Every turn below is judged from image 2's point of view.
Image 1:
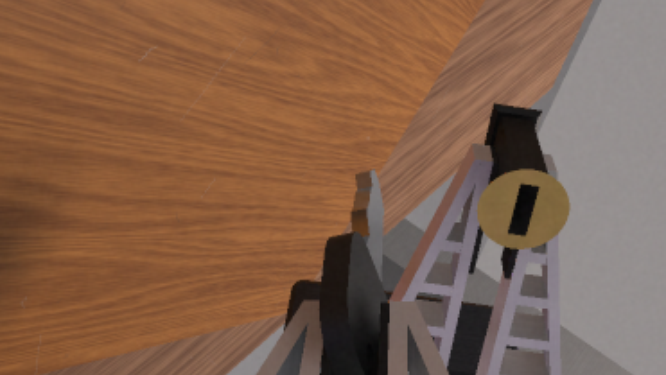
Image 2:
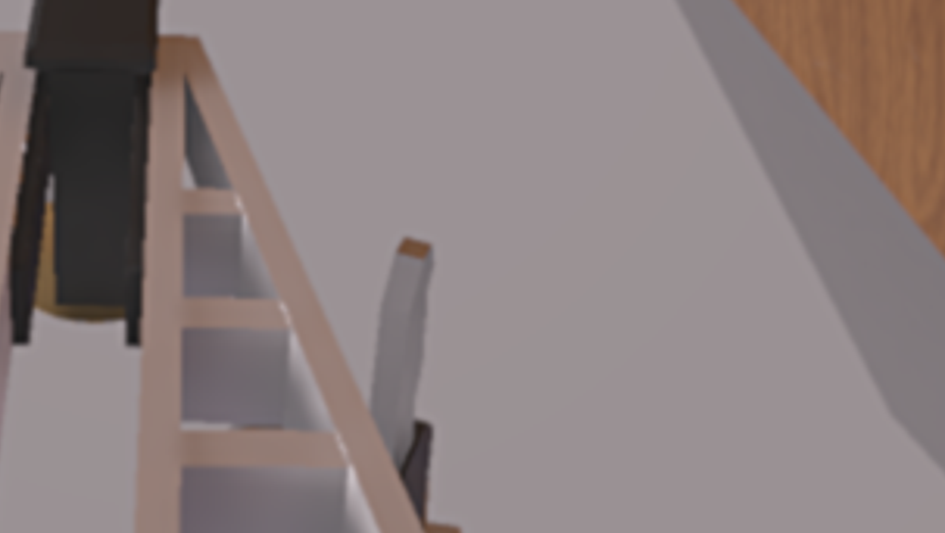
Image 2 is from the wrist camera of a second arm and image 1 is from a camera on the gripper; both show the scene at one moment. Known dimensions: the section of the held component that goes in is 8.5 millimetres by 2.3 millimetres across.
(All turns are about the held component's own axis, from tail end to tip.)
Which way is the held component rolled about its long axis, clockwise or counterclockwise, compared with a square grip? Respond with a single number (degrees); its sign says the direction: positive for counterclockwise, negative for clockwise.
-15
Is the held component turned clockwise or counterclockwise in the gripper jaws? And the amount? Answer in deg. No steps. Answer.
15° clockwise
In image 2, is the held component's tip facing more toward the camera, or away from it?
toward
